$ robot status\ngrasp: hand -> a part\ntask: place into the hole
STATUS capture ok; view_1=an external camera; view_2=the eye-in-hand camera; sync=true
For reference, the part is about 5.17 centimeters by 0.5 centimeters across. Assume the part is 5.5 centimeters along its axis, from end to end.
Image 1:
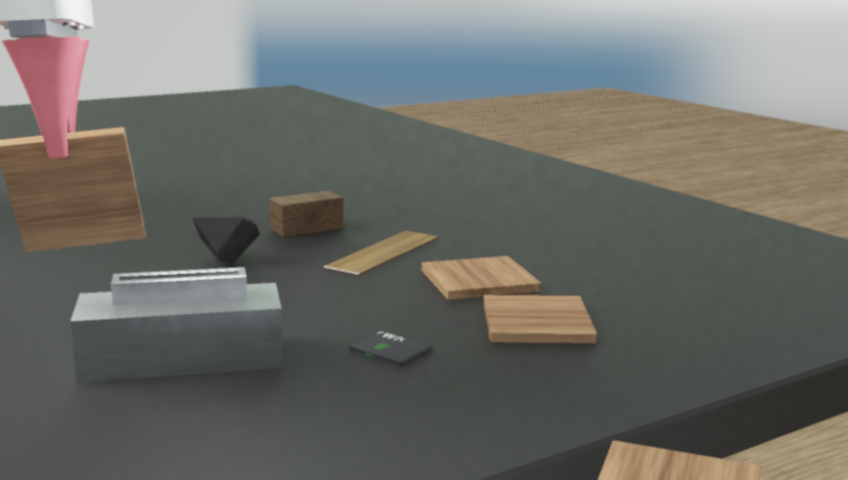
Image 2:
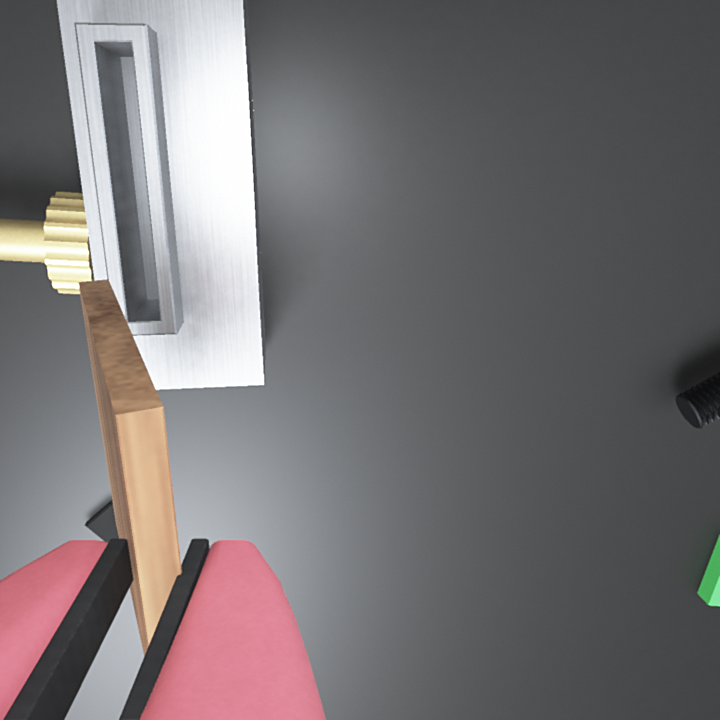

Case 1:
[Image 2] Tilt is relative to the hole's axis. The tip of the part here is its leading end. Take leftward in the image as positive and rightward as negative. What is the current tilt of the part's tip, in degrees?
19°

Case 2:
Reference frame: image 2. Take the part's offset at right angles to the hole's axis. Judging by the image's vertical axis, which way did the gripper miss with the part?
Down

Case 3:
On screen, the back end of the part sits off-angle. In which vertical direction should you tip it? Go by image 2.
Up
